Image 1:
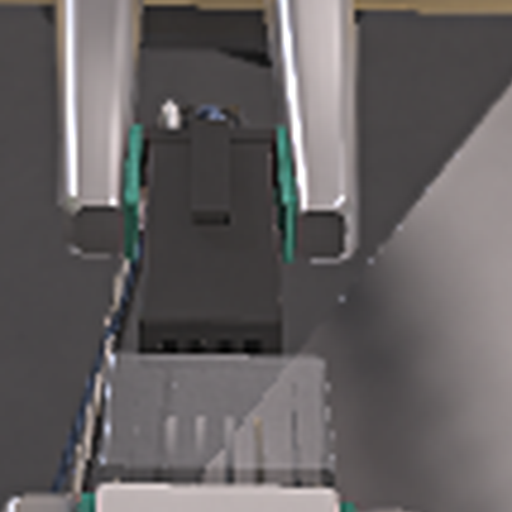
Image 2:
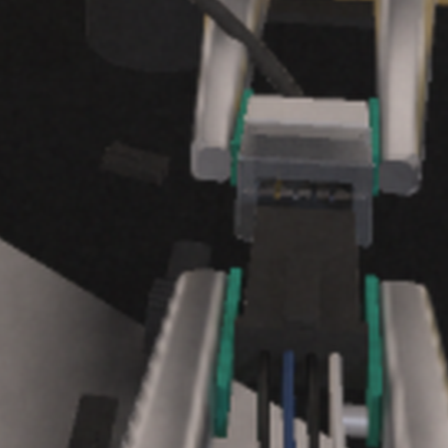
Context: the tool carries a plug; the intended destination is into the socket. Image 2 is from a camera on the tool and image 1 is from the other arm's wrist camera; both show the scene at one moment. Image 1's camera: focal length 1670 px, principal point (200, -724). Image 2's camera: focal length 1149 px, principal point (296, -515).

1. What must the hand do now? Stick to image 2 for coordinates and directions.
It's lined up and straight, so slide it straight in.
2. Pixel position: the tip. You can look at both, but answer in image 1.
(210, 346)
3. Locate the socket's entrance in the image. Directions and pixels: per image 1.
(214, 408)
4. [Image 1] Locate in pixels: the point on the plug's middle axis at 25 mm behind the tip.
(209, 169)
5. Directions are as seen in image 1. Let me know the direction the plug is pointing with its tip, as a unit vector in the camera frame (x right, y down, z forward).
[0.00, 0.11, -0.99]
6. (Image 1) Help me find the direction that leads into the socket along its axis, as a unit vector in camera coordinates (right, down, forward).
[0.00, 0.11, -0.99]
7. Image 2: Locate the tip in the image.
(305, 228)
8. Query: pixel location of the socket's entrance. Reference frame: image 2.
(304, 202)
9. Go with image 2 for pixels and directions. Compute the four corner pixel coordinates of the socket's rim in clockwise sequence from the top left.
(255, 177), (354, 183), (353, 226), (254, 221)
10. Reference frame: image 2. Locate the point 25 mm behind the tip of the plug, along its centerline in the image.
(300, 341)
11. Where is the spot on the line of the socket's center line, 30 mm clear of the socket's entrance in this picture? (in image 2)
(299, 329)
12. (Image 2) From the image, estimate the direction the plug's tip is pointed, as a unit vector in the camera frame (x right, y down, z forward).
[0.03, 0.14, 0.99]
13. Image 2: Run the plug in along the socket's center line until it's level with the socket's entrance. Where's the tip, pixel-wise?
(306, 202)
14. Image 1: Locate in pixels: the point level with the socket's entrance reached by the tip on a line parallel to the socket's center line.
(211, 408)
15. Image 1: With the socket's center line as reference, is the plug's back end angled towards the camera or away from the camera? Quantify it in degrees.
0°
